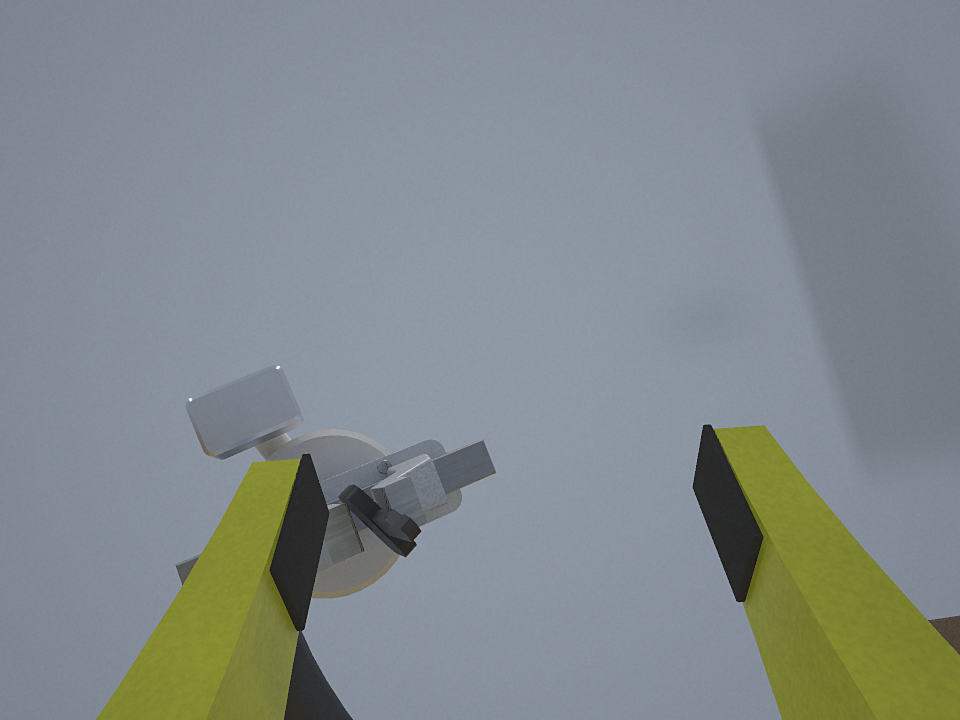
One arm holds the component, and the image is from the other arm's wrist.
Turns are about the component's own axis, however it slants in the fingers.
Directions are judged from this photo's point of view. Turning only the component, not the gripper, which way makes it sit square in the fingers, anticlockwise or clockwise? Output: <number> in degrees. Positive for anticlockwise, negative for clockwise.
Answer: -24.7
